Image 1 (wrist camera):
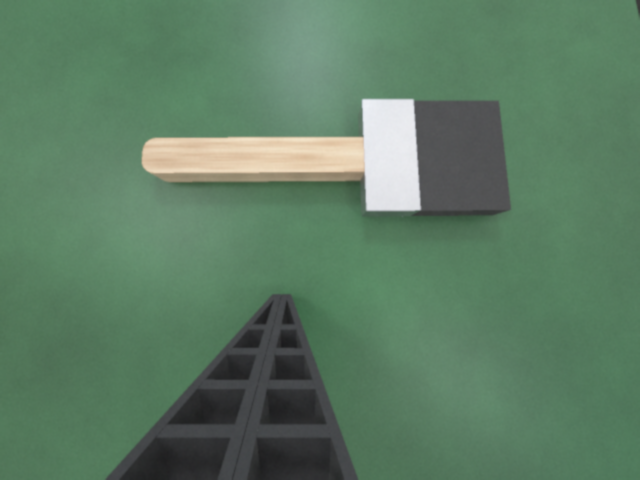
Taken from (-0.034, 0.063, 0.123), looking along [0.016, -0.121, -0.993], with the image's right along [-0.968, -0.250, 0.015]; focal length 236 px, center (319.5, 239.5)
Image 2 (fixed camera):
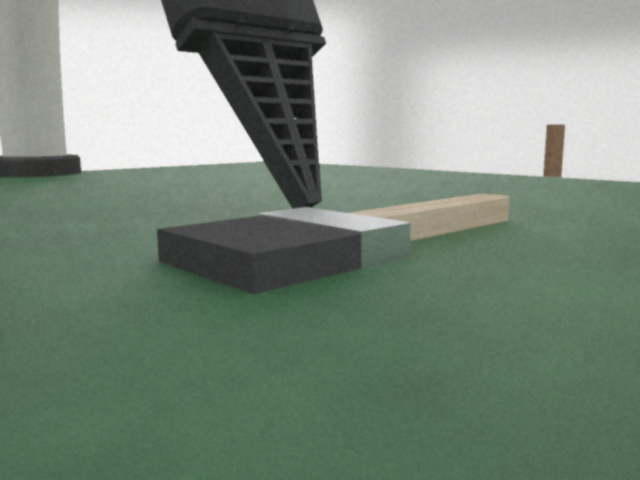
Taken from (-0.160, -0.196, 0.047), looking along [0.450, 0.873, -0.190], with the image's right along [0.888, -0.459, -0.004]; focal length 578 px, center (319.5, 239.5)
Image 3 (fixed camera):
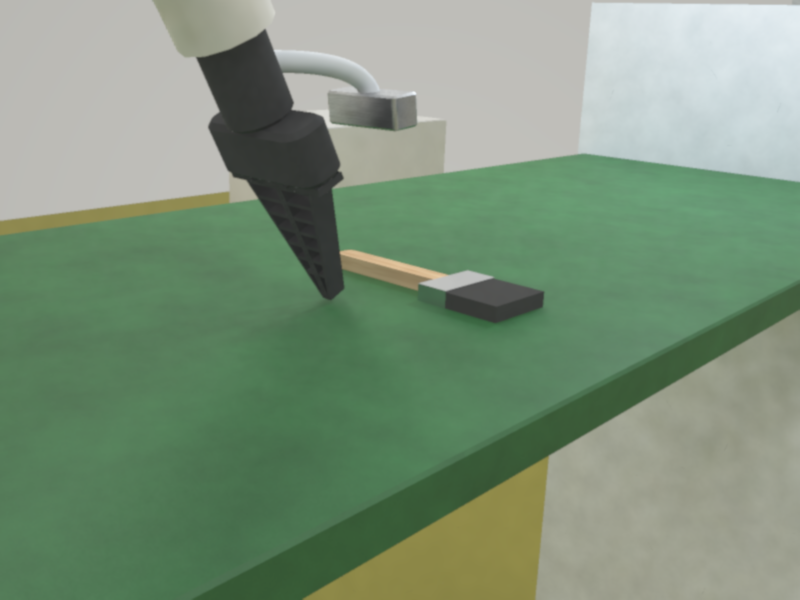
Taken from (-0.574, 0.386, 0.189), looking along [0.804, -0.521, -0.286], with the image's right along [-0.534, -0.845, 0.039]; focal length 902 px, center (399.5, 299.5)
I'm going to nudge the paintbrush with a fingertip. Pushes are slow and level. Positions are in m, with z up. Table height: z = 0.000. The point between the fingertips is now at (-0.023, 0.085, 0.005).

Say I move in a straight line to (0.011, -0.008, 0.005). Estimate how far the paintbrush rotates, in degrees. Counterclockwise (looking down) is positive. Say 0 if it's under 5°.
-24

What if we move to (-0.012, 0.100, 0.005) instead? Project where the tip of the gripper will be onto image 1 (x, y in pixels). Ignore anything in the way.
(251, 332)

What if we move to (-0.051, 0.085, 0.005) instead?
(338, 321)

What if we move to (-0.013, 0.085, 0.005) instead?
(263, 302)
